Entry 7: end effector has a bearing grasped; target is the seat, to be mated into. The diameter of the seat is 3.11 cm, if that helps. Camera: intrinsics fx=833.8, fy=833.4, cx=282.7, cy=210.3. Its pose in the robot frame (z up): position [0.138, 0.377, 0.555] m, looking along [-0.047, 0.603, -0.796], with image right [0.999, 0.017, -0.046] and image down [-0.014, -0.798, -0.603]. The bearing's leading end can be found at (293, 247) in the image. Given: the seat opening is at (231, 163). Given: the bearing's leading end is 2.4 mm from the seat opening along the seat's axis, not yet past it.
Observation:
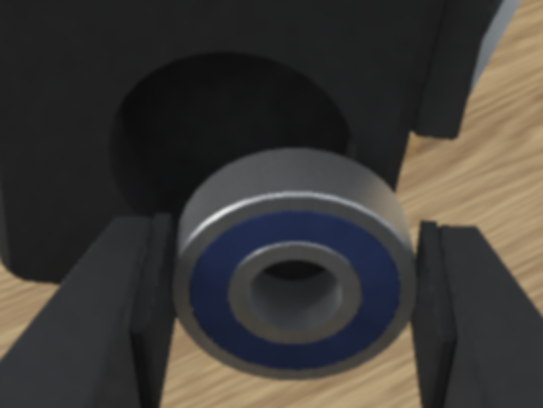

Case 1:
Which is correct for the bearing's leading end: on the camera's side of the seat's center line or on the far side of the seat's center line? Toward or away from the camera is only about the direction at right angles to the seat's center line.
Far side

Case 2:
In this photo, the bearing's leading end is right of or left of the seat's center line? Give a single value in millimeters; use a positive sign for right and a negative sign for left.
9

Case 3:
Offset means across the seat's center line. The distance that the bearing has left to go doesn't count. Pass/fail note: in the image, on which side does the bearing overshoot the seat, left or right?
Right

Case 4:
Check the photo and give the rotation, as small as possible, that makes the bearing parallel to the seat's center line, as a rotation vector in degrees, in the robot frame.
[3, -1, -2]

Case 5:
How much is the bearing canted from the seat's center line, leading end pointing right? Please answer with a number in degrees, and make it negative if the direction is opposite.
-2

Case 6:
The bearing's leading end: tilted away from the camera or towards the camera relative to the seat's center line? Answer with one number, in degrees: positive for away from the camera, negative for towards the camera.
3

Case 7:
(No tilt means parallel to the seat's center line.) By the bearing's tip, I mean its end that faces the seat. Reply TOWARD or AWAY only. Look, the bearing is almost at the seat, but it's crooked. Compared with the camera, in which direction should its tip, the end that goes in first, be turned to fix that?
TOWARD

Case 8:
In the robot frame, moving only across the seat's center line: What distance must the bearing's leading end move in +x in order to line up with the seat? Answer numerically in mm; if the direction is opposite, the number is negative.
-7

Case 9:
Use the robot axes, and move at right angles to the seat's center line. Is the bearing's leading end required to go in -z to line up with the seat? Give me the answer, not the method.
No

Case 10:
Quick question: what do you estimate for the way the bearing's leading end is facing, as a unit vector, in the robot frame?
[-0.04, 0.95, -0.30]

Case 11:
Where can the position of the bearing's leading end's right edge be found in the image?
(407, 253)

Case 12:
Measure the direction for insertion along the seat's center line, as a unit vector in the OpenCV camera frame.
[0.03, -0.62, 0.78]

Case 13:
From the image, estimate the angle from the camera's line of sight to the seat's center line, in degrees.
35°

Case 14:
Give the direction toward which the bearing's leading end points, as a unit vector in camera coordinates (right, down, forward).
[-0.01, -0.58, 0.81]

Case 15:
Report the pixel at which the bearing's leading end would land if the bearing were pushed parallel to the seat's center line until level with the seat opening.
(293, 235)

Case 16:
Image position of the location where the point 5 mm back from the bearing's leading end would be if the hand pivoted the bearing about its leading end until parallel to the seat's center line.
(292, 272)

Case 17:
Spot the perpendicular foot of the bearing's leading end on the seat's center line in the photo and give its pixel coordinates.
(230, 174)
